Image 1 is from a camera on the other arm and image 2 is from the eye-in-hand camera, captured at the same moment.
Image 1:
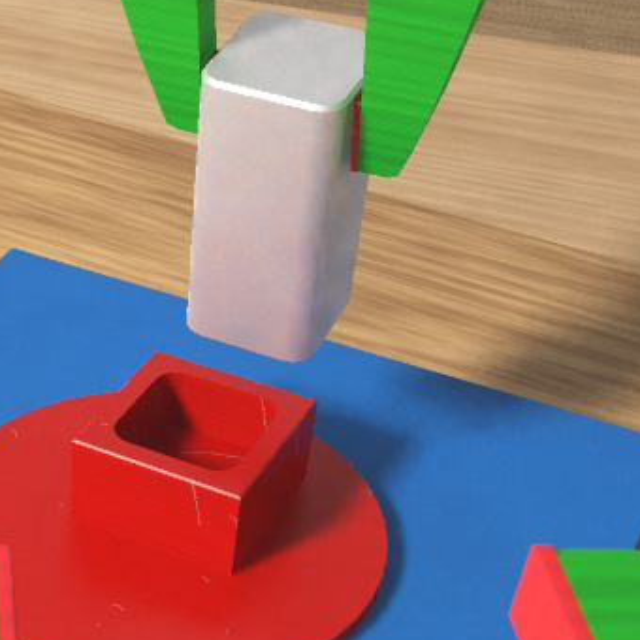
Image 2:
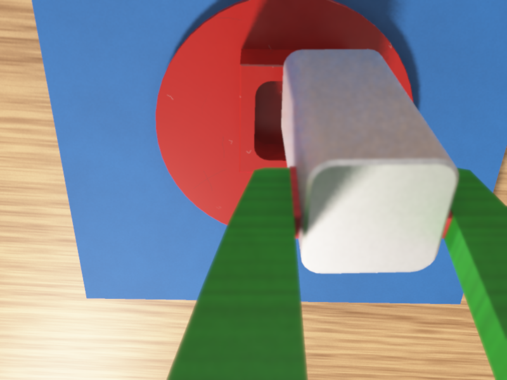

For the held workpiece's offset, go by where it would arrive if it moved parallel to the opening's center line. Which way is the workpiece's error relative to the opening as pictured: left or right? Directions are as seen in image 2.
Right

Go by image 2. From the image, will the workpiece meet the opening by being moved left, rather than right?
Yes

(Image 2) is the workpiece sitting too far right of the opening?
yes

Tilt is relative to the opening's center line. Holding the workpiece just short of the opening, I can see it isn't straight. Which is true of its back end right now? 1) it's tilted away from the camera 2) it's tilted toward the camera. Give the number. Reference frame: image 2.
1

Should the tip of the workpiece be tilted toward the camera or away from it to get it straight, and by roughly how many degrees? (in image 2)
Away from the camera, 6°

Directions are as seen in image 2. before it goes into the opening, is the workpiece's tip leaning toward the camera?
yes

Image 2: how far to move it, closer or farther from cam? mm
farther, 11.7 mm

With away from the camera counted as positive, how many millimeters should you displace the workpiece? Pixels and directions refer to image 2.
11.7 mm
